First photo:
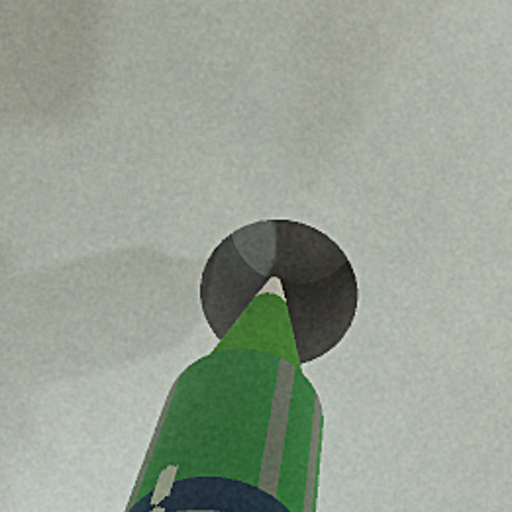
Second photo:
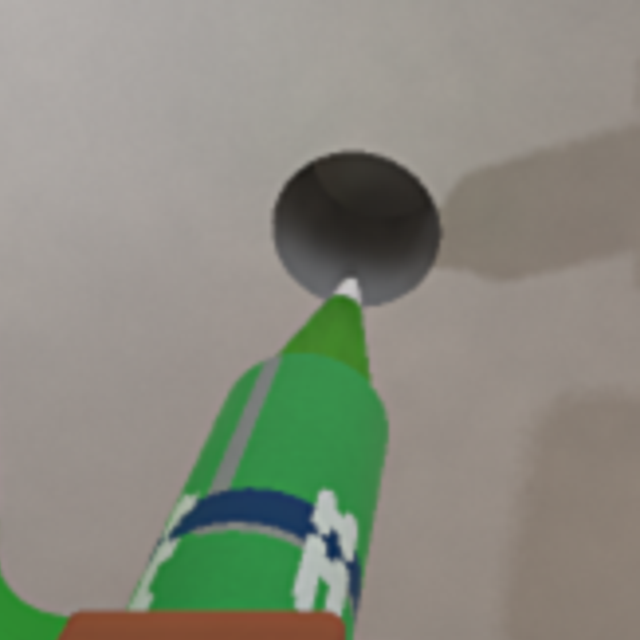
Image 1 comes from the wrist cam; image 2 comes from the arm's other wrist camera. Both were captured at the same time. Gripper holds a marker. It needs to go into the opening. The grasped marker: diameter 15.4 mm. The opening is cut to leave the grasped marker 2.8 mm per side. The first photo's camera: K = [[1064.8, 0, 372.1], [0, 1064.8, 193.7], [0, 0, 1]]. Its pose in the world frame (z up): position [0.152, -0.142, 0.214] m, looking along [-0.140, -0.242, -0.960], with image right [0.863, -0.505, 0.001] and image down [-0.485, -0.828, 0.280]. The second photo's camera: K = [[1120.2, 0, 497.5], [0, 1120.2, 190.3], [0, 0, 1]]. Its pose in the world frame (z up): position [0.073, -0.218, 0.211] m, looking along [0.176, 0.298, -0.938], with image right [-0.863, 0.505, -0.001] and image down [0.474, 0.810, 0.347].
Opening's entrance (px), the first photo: (279, 294)
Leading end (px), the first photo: (274, 282)
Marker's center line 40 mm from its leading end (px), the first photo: (236, 454)
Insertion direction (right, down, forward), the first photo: [0.00, -0.28, 0.96]
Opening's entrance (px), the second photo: (356, 231)
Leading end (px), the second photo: (351, 283)
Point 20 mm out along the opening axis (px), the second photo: (334, 301)
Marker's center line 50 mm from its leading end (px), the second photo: (271, 533)
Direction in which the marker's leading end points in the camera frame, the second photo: [0.00, -0.31, 0.95]
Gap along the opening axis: 6 mm
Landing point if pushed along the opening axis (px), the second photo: (357, 262)
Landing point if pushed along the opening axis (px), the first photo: (278, 265)
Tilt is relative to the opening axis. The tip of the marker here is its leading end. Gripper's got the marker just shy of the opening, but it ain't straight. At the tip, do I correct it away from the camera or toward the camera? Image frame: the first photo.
Away
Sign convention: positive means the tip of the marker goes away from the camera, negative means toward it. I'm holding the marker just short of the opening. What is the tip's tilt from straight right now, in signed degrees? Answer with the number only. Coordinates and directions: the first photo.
-2
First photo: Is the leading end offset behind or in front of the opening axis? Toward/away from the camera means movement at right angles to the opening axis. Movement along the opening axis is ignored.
In front
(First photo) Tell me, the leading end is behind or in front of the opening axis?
In front
